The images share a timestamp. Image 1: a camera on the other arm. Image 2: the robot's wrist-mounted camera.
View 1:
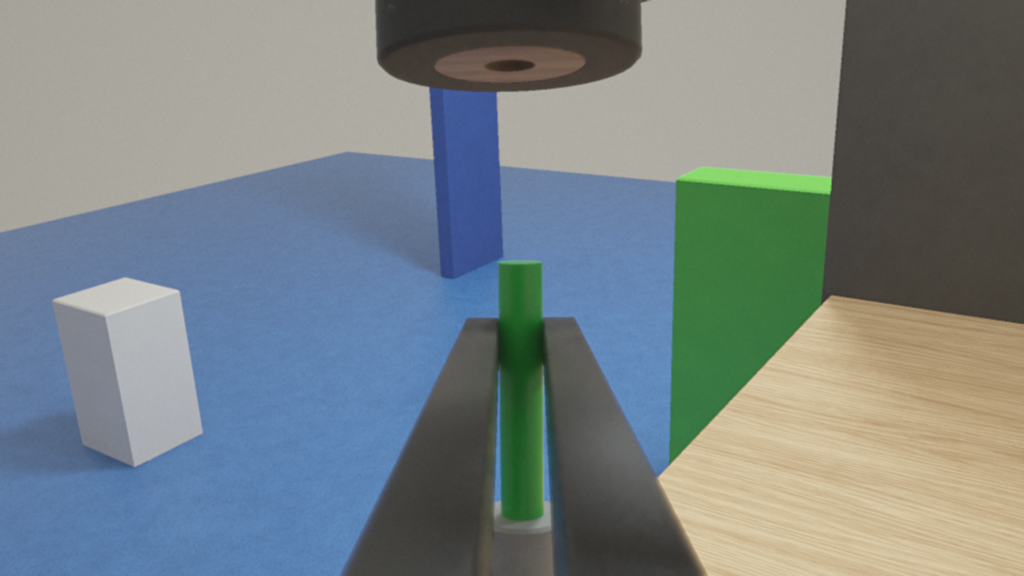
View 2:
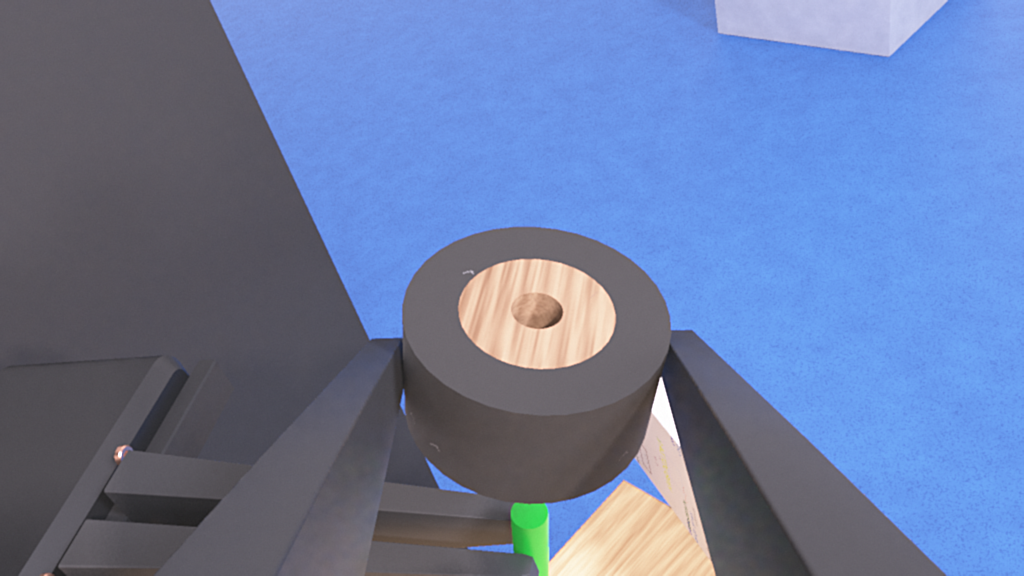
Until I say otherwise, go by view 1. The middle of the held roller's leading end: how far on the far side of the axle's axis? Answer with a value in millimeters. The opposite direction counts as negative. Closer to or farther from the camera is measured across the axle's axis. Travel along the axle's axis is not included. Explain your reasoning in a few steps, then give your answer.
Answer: View 1: leading end at (509, 65), axle at (520, 262)
View 2: leading end at (526, 403), axle at (529, 512)
Let g be the gap along the axis, d the offset away from view 1's camera, and s the offset to the right in view 1
s ≈ -1.3 mm
In view 1 it looks 30.1 mm out along the axis: 1.0 g + 0.08 d = 30.1
In view 2 it looks 0.2 mm across the axis (right is positive): 0.98 d - 0.19 s = 0.2
Solving: g = 30.1 mm, d = 0.0 mm
=> 0.0
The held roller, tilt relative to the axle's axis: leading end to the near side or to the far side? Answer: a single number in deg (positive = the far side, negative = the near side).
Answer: -6
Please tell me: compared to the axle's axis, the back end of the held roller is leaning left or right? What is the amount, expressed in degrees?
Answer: Left, 1 degree
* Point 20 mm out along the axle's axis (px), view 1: (518, 133)
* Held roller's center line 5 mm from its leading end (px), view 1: (508, 33)
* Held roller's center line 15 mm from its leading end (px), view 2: (533, 340)
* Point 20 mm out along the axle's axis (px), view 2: (527, 447)
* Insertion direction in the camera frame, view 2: [0.04, 0.74, 0.68]
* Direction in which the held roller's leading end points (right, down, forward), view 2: [-0.06, 0.74, 0.67]
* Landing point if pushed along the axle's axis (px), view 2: (530, 506)
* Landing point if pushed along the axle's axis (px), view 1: (511, 262)
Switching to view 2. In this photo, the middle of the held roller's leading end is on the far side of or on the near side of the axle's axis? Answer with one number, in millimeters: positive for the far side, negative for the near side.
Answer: 1.3
